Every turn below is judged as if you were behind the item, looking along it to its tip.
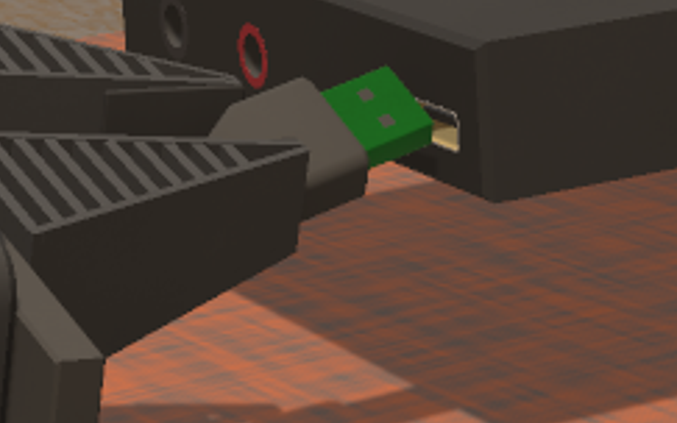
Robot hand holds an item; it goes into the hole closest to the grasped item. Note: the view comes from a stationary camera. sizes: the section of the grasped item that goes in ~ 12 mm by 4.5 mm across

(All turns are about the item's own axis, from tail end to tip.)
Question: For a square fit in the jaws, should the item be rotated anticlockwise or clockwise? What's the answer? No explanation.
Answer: anticlockwise
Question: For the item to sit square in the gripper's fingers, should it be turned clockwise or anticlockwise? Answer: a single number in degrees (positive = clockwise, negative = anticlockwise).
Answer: -23
